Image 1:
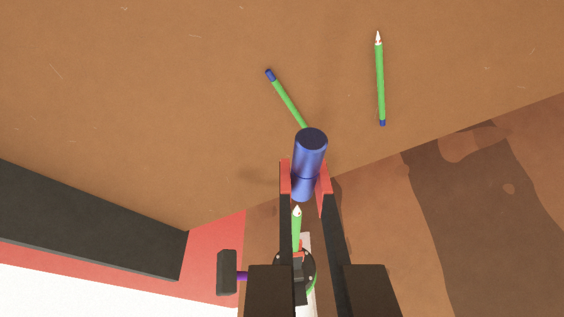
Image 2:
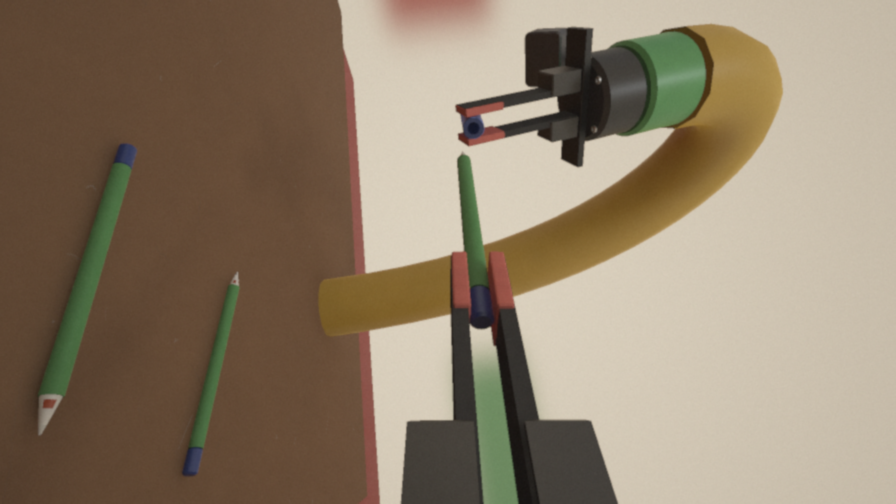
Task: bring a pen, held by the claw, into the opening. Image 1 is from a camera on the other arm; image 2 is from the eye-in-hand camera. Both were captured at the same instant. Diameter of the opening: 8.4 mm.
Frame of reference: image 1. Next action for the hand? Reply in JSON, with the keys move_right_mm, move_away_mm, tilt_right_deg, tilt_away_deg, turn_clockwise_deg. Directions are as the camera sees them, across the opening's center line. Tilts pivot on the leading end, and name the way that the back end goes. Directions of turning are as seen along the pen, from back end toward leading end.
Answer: {"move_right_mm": 0.1, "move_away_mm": -9.6, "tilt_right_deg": -4, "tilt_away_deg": -1, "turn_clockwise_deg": 0}
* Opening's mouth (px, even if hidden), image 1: (300, 190)
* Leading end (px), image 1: (297, 205)
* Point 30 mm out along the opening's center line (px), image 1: (296, 211)
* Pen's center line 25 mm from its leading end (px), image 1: (296, 217)
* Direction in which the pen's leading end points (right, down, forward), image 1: [-0.02, -0.55, -0.83]
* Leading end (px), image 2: (462, 151)
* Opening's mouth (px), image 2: (473, 128)
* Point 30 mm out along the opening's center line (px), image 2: (476, 141)
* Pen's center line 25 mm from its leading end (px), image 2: (464, 168)
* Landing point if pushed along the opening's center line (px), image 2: (459, 132)
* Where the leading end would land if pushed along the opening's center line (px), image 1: (303, 177)

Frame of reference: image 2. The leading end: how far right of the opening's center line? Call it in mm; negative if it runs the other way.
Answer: -9.6

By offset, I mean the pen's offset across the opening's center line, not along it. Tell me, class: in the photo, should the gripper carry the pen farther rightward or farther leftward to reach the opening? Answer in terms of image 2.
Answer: It should carry it farther rightward.
